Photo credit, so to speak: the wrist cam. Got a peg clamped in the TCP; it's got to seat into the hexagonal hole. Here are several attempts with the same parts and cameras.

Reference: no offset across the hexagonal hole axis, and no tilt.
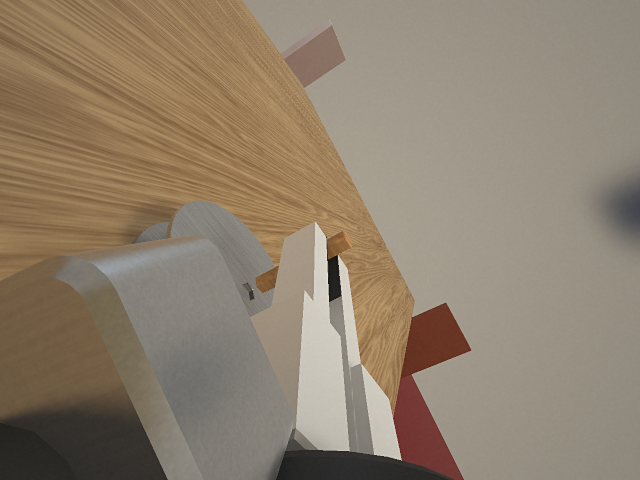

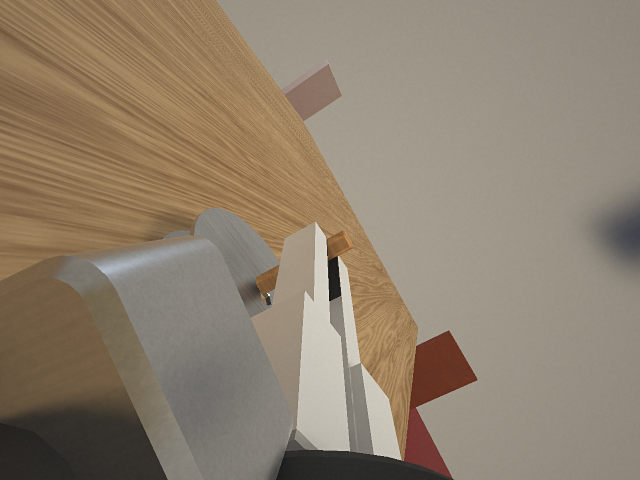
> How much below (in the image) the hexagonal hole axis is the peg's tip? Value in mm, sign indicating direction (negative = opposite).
-6.7

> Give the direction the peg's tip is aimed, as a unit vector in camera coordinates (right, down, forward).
[-0.85, 0.46, 0.24]

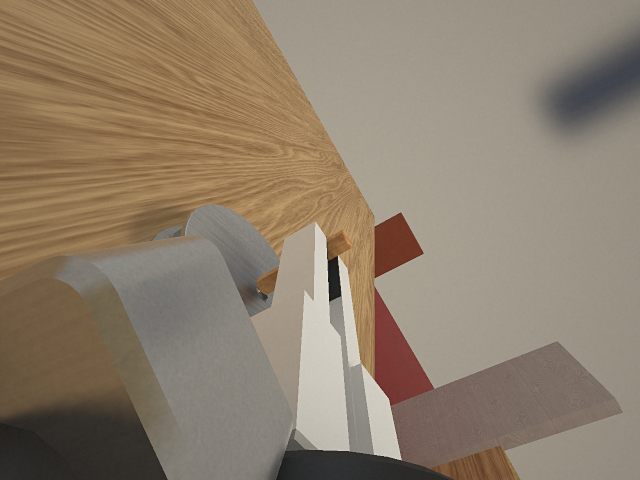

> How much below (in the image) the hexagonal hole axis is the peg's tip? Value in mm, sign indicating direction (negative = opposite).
-3.2

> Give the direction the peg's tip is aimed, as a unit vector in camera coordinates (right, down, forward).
[-0.84, 0.48, 0.25]

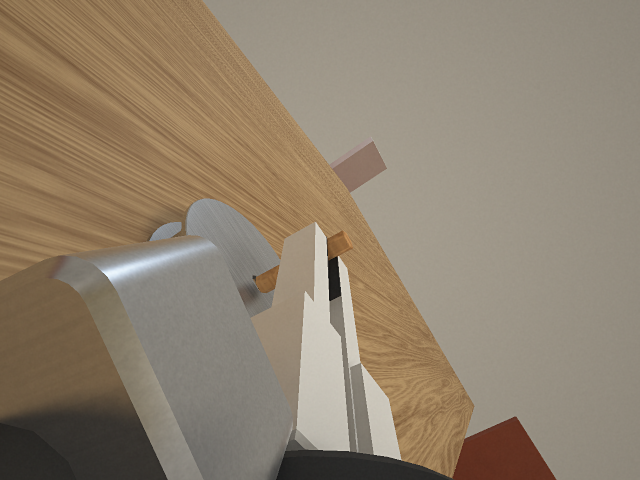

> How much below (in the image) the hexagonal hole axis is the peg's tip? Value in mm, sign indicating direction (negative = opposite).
1.8

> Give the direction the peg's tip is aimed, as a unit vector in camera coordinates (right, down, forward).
[-0.85, 0.46, 0.24]

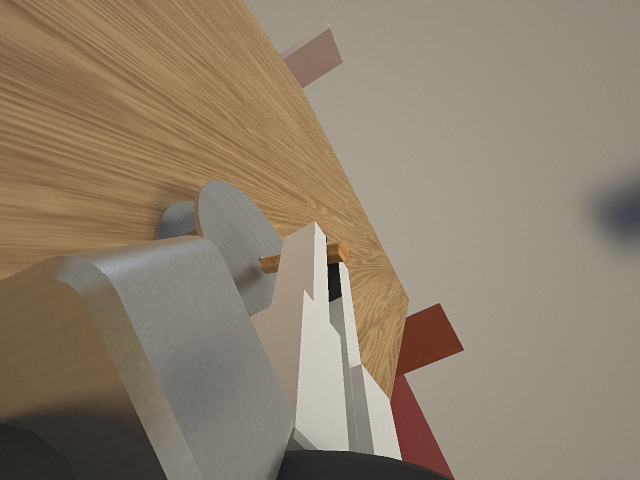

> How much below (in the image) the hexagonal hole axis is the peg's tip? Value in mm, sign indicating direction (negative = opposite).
0.5

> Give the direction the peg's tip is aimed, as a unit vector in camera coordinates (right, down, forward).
[-0.79, 0.17, 0.58]

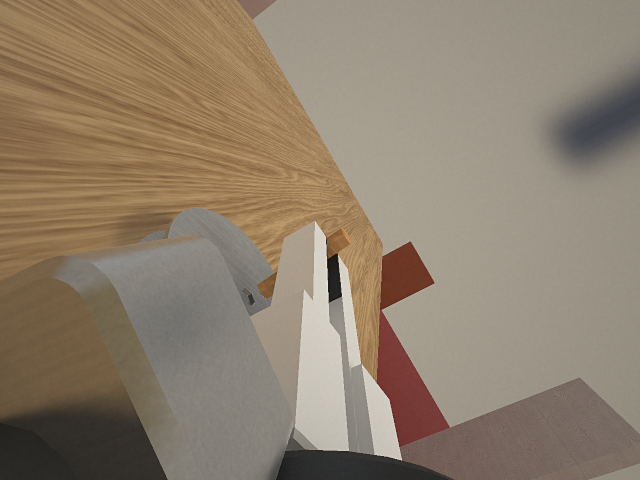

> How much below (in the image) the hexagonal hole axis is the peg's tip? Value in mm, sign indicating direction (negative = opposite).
1.1

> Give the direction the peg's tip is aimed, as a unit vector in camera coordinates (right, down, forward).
[-0.81, 0.55, 0.21]
